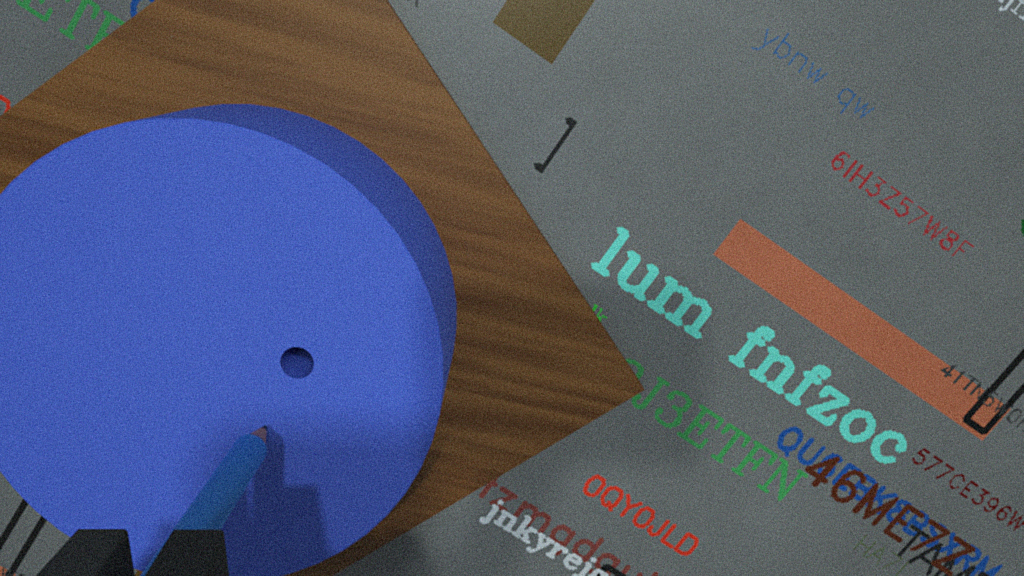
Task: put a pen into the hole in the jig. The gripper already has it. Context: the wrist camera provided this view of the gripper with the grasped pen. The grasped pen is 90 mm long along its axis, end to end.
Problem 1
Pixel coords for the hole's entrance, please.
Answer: [297, 362]
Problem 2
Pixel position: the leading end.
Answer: [265, 426]
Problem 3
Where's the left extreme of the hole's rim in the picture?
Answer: [280, 362]
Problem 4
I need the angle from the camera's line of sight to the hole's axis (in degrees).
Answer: 24°
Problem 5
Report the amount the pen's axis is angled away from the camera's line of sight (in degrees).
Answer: 28°
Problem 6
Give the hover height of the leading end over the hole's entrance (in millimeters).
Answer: 3 mm
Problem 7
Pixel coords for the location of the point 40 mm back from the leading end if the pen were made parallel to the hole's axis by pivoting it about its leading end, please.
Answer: [209, 511]
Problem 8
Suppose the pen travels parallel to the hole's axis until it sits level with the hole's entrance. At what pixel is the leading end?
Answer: [269, 420]
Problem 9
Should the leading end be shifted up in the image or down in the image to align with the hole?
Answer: Up
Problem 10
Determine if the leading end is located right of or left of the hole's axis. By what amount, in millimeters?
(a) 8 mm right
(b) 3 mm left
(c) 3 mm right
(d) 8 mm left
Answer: d
